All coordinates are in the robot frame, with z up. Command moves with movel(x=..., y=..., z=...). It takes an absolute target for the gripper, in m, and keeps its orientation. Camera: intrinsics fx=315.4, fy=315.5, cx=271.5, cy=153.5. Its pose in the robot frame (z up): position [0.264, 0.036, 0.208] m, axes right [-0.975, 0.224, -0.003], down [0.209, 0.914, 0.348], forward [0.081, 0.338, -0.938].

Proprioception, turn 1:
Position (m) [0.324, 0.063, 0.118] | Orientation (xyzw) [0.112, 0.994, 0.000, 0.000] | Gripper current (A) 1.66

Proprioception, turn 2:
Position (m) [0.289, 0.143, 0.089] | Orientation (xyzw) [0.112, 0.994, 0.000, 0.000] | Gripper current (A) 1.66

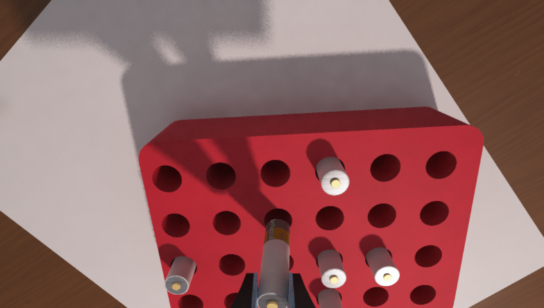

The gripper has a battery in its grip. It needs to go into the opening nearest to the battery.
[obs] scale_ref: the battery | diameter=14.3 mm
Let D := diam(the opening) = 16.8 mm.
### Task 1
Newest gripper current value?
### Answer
1.66 A
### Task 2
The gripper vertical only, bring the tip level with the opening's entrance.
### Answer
movel(x=0.289, y=0.143, z=0.086)
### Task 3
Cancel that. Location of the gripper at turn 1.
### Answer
[0.324, 0.063, 0.118]
